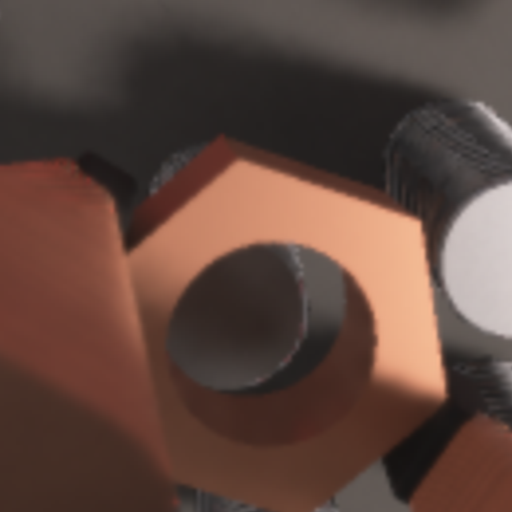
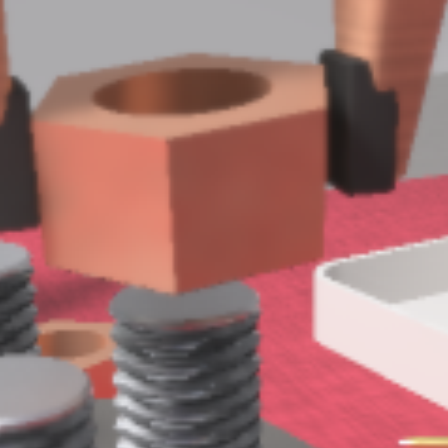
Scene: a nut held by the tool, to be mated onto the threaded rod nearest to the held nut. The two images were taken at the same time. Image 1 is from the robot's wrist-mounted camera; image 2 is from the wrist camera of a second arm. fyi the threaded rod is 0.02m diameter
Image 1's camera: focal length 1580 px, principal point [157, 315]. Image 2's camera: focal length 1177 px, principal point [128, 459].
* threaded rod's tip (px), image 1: [223, 312]
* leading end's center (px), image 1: [250, 304]
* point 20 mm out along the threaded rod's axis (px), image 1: [229, 371]
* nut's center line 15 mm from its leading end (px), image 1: [269, 340]
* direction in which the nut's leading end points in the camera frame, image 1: [-0.07, -0.24, 0.97]
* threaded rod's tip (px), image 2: [184, 296]
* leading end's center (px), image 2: [188, 234]
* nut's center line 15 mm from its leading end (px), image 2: [182, 108]
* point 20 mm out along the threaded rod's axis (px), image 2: [178, 136]
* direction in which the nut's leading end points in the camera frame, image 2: [0.07, 0.85, 0.52]
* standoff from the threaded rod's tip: 9.2 mm
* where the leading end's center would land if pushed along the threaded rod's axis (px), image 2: [191, 307]
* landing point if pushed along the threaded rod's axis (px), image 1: [246, 280]
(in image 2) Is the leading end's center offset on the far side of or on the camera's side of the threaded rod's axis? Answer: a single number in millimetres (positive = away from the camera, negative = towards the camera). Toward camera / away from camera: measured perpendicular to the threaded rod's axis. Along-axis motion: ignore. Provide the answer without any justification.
-4.5
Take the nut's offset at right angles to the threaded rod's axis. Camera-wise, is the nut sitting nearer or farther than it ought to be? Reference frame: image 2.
nearer
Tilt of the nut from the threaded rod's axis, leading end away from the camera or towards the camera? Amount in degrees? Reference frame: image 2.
away, 5.6°
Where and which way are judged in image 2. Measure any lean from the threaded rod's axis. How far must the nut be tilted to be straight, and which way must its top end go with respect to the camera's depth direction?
5.6 degrees, top end away from the camera
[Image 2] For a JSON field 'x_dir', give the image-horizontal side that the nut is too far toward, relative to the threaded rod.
right
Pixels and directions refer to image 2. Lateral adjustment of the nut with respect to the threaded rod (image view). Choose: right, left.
Left
